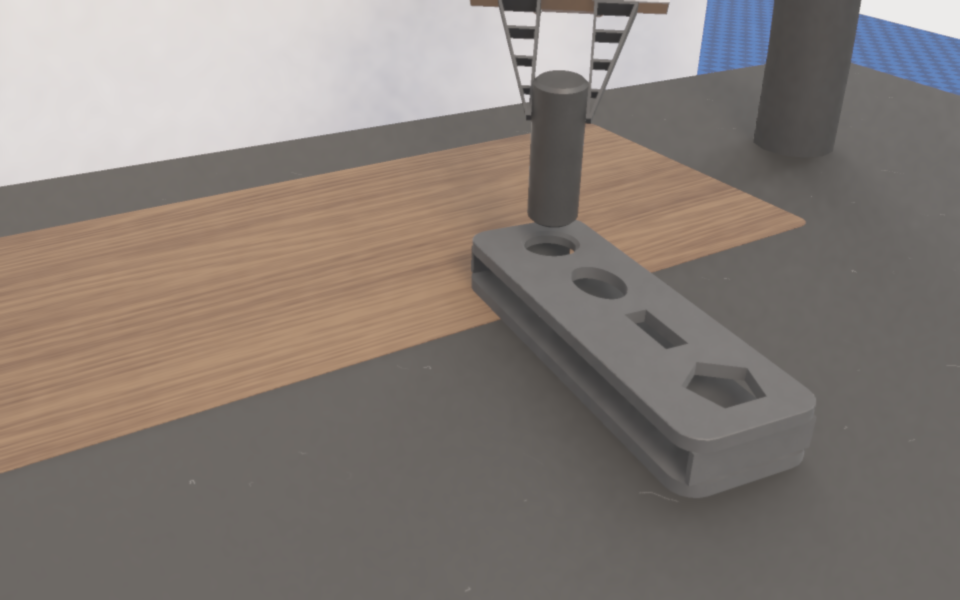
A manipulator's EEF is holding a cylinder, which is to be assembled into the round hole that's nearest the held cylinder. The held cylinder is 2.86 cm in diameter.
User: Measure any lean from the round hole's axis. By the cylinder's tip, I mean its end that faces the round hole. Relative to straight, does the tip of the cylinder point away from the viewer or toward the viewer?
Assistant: away
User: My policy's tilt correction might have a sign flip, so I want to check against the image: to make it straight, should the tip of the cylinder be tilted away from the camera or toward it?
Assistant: The tip should be tilted toward the camera.
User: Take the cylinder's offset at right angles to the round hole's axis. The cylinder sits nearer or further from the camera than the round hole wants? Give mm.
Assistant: Further, 7.0 mm.
